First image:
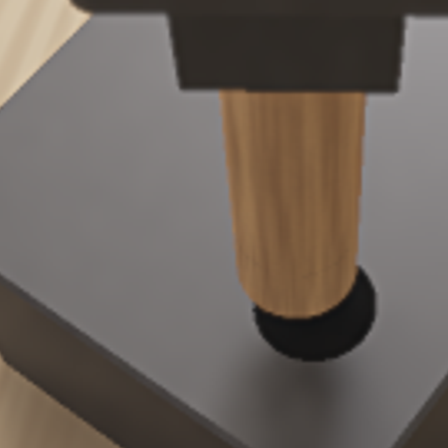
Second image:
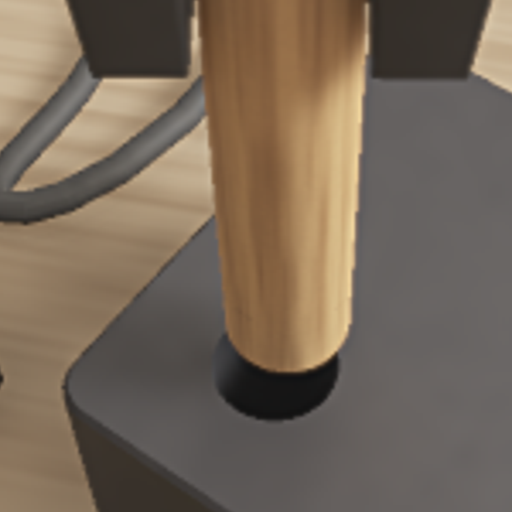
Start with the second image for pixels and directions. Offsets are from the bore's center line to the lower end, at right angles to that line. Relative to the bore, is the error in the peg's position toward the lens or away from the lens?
Away from the lens

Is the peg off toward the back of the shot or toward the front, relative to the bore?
Toward the back

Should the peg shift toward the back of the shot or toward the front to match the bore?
Toward the front

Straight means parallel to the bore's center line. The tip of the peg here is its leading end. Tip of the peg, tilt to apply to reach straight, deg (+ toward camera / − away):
4°

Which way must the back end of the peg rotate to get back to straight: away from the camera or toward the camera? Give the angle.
Away from the camera, 4°

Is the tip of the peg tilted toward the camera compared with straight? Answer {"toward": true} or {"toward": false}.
{"toward": false}

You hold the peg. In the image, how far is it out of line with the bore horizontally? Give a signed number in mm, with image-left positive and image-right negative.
-1 mm

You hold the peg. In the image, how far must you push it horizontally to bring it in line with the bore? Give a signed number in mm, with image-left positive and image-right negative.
+1 mm

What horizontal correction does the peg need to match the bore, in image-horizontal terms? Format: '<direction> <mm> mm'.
left 1 mm
